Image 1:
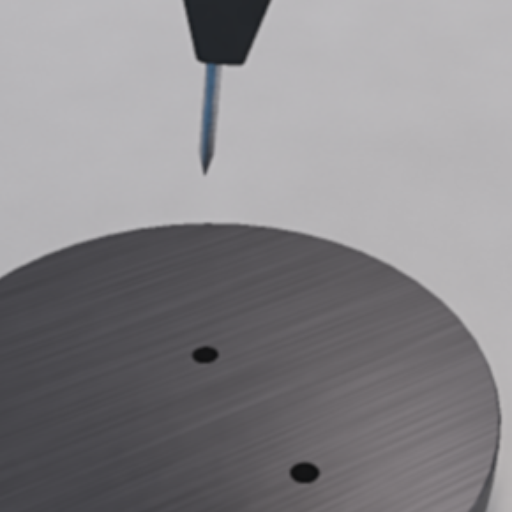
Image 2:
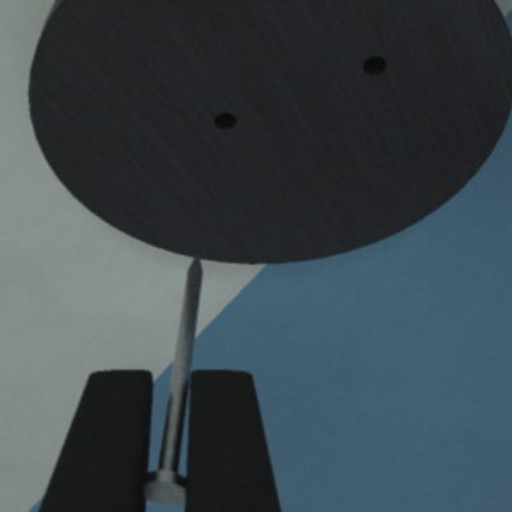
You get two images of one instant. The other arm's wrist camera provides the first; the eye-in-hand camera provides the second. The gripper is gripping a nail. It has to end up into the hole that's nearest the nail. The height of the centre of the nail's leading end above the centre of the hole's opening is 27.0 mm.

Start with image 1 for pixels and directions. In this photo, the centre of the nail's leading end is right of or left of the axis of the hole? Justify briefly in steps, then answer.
Leading end at x=204, y=175, hole at x=205, y=355
Gap along the axis ≈ 27.0 mm
Pushed straight in, it lands at x=212, y=335
Its miss has a component of 8.2 px right
Scale that way ≈ 7.04 px/mm
Offset = 8.2 / 7.04 = 1.2 mm
=> right

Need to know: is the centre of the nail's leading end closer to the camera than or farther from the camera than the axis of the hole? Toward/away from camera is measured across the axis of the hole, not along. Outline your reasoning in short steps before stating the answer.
Image 1: leading end at x=204, y=175, hole at x=205, y=355
Image 2: leading end at x=197, y=253, hole at x=225, y=121
Let g be the gap along the axis, d the offset away from image 1's camera, and s the offset to the right in image 1
s ≈ 1.2 mm
In image 1 it looks 23.3 mm out along the axis: 0.76 g + 0.65 d = 23.3
In image 2 it looks -4.2 mm across the axis (right is positive): -1.0 d + 0.01 s = -4.2
Solving: g = 27.1 mm, d = 4.2 mm
=> farther

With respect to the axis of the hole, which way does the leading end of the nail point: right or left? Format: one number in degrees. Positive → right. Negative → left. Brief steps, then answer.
Leading end at x=204, y=175
10 mm back along its center line: x=210, y=103
If it were straight, that would be at x=201, y=106
The difference has a component of 9.4 px right
At about 8.02 px/mm, that's 9.4 / 8.02 = 1.2 mm
Its tail end leans asin(1.2 / 10) = 7° that way, so its leading end points left
=> -7
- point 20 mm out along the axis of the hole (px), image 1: x=199, y=238
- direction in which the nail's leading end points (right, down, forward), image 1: [-0.12, 0.83, 0.54]
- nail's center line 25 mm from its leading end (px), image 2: x=171, y=443
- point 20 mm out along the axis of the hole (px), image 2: x=227, y=216
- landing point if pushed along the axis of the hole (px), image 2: x=200, y=116
